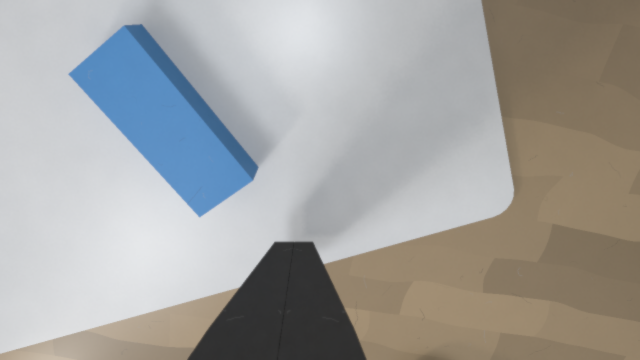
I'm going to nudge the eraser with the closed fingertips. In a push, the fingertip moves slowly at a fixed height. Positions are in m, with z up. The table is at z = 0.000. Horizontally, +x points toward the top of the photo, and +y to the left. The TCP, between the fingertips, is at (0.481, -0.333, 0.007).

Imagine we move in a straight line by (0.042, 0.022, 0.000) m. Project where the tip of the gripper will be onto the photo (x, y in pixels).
(225, 146)

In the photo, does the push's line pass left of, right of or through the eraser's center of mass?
Right of it

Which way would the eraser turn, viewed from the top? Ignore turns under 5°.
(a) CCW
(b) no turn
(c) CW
a
